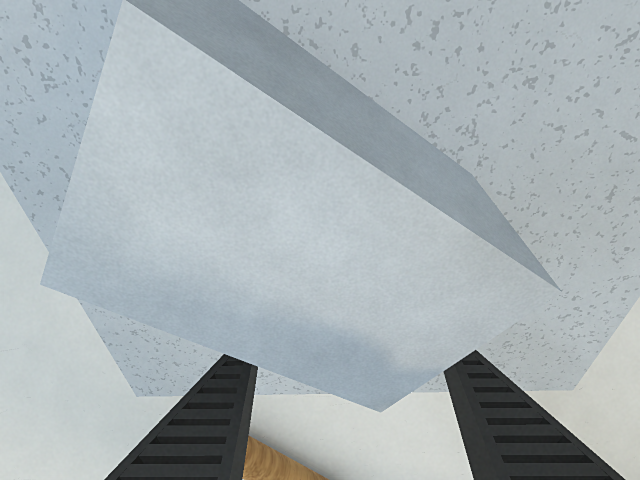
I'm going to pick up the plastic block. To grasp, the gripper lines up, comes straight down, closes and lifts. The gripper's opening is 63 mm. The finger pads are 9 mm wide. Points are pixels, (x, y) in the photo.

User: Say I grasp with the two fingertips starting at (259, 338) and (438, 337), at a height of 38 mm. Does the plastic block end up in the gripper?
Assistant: No.
